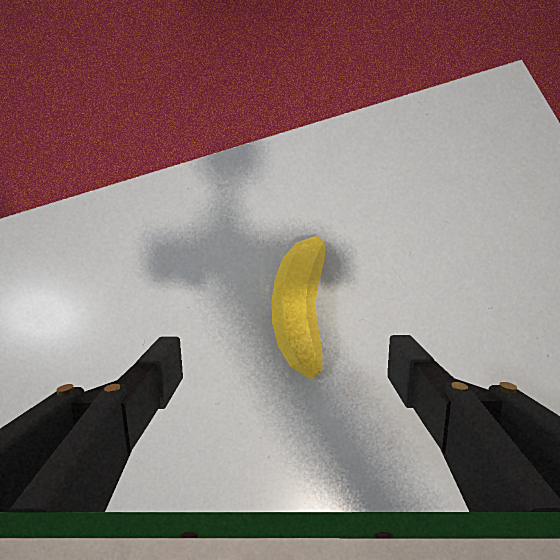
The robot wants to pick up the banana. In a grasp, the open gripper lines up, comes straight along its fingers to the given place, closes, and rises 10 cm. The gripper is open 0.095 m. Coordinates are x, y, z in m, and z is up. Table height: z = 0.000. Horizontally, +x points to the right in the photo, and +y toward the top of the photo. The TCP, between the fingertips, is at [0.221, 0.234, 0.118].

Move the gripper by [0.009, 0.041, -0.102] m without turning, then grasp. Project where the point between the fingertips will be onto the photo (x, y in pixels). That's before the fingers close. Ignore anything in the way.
[296, 301]

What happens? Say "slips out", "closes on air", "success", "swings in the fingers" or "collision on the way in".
success
